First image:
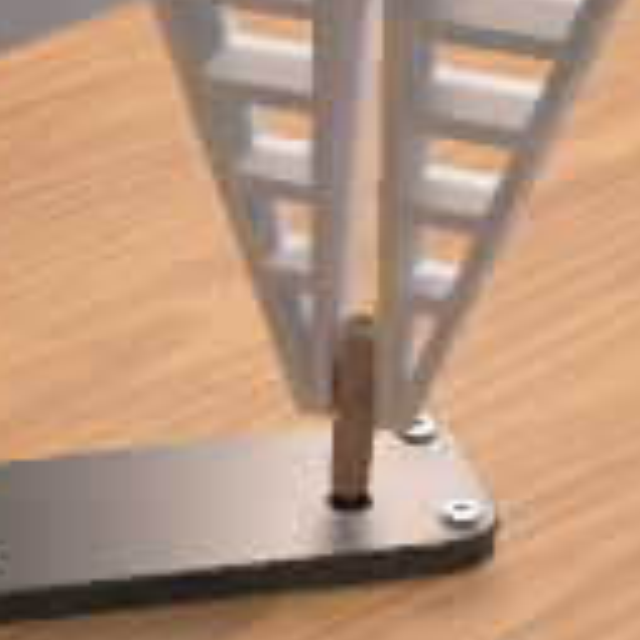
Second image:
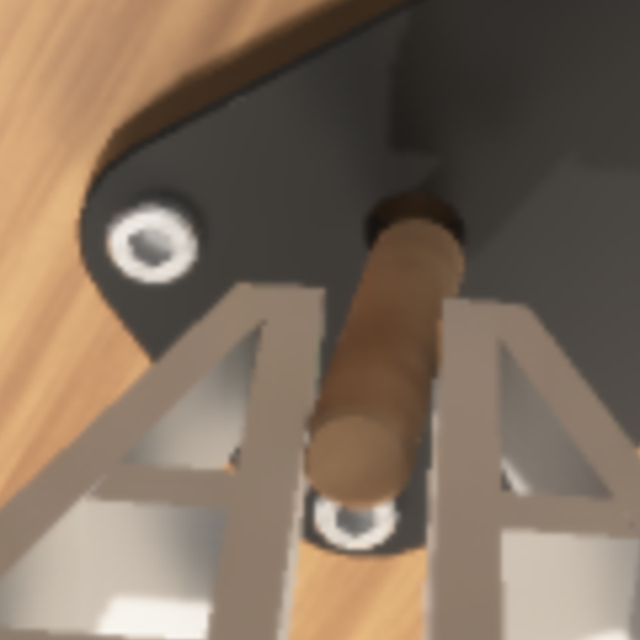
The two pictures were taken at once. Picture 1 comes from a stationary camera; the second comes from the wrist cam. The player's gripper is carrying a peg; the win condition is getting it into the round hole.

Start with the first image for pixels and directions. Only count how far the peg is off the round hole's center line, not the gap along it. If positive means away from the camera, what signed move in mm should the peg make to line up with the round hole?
-0.7 mm
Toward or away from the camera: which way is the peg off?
Away from the camera
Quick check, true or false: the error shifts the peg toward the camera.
False
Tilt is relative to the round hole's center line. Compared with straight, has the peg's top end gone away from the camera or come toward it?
Toward
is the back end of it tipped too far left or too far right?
right
